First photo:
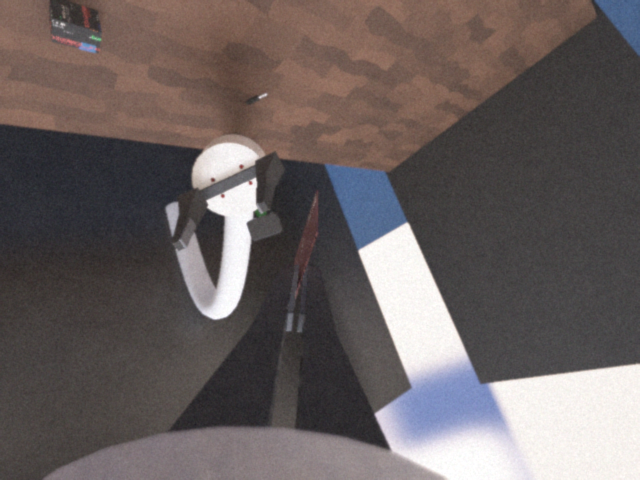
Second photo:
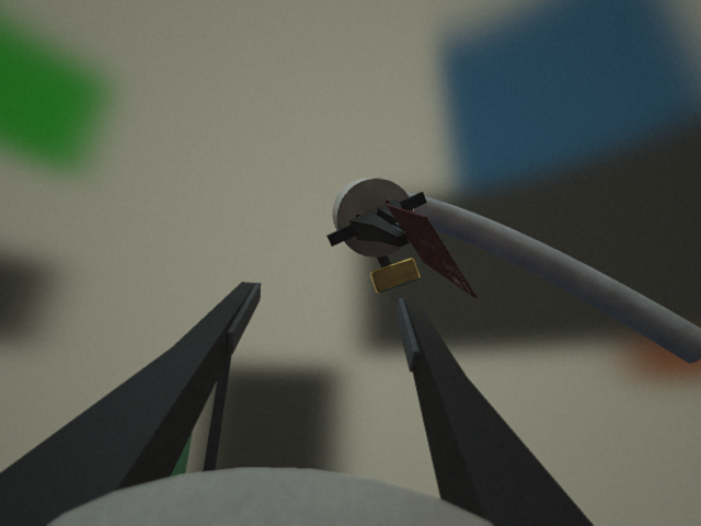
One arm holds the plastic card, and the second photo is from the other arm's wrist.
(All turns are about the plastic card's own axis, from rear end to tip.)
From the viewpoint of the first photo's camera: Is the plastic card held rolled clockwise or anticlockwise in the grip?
clockwise
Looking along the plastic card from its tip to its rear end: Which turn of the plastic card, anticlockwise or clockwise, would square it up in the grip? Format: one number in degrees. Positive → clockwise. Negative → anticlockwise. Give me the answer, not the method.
10.7
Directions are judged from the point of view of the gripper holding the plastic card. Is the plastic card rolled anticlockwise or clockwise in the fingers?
clockwise
